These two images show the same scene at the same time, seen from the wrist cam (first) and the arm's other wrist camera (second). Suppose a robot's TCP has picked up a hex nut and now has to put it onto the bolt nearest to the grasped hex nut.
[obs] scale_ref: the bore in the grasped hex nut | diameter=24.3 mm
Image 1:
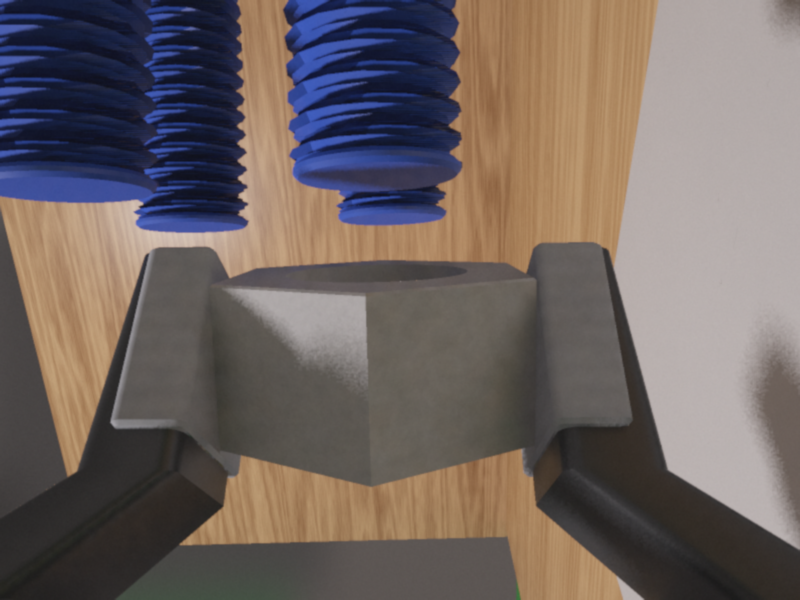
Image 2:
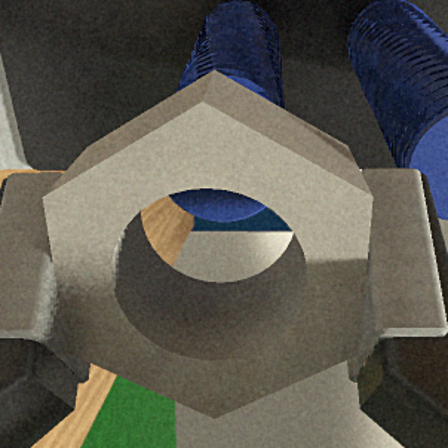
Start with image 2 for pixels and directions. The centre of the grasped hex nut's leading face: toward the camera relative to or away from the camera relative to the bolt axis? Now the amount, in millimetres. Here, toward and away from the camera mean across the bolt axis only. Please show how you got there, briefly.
Image 2: leading end at (218, 214), bolt at (220, 167)
Image 1: leading end at (377, 272), bolt at (377, 178)
Let g be the gap along the axis, d the offset away from image 2's camera, and s the offset to the right in image 2
s ≈ 0.7 mm
In image 2 it looks 7.3 mm out along the axis: 0.45 g + 0.89 d - 0.01 s = 7.3
In image 1 it looks 12.4 mm out along the axis: 0.98 g - 0.18 d - 0.02 s = 12.4
Solving: g = 13.0 mm, d = 1.7 mm
Answer: Away, 1.7 mm
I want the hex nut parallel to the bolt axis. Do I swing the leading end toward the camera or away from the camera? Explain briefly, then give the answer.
Leading end at (218, 214)
20 mm back along its center line: (209, 278)
If it were straight, that would be at (207, 295)
The difference has a component of 16.4 px toward the camera
At about 6.29 px/mm, that's 16.4 / 6.29 = 2.6 mm
Its tail end leans asin(2.6 / 20) = 7° that way, so its leading end points away from the camera
Answer: Toward
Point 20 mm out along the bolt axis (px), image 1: (383, 324)
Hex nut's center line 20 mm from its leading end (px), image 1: (381, 415)
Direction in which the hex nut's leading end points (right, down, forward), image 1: [-0.02, -0.99, -0.14]
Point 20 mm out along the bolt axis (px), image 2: (211, 228)
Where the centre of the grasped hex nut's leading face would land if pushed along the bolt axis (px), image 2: (223, 176)
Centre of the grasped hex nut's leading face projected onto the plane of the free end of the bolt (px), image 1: (373, 176)
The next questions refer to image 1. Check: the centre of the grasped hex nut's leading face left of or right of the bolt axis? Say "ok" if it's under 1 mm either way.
ok
